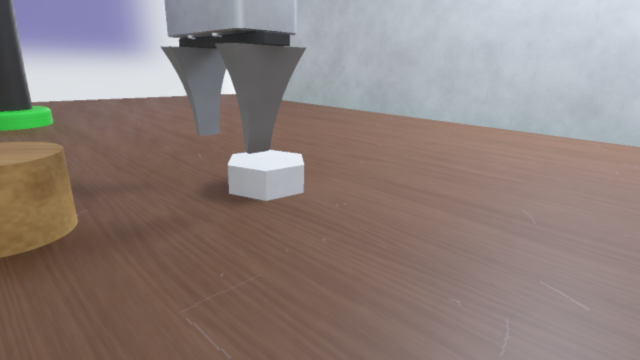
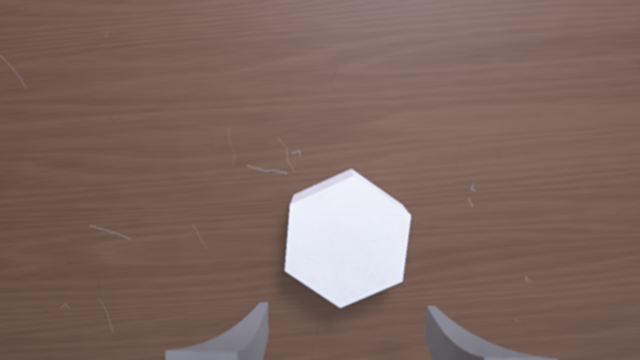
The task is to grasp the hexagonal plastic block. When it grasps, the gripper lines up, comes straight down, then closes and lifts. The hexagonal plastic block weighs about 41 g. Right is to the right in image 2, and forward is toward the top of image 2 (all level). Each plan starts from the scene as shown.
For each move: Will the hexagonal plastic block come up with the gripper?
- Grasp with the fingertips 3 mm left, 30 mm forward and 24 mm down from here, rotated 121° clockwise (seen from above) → Yes.
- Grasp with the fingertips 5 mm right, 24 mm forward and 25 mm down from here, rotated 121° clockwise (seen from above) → Yes.
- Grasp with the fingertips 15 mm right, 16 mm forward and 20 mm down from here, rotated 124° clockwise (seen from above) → Yes.
